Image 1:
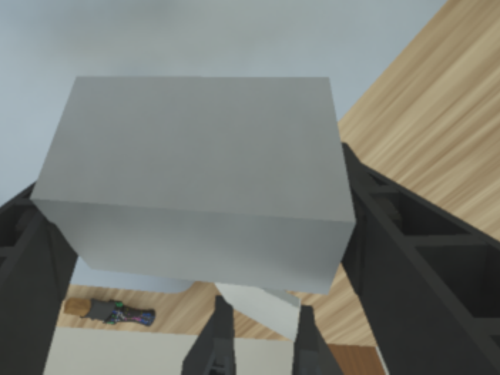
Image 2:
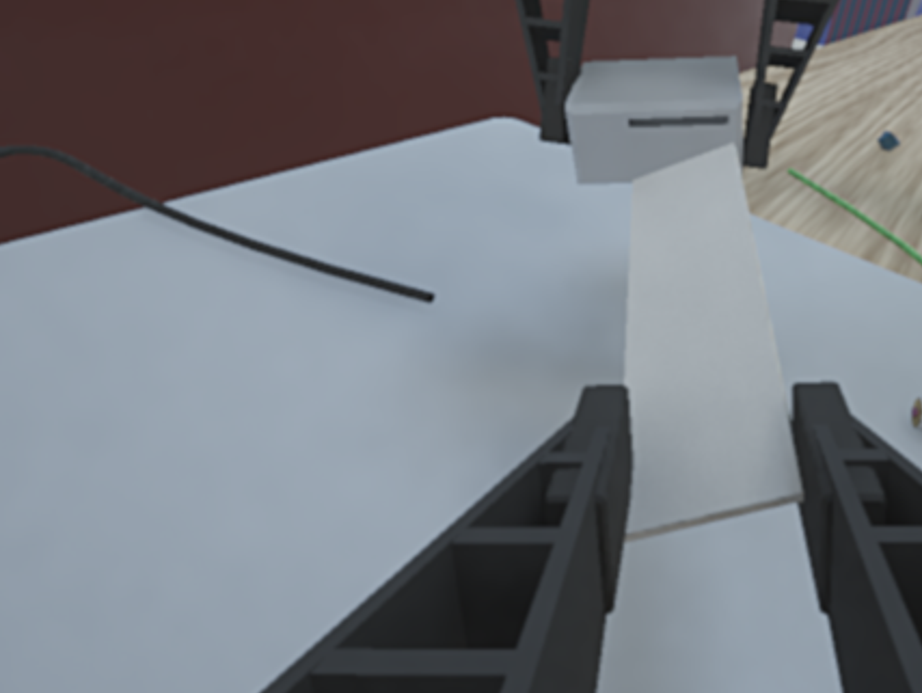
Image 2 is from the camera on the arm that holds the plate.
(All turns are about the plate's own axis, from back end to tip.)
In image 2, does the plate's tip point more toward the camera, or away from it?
Away
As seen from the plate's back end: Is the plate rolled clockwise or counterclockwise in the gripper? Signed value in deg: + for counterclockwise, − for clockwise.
20
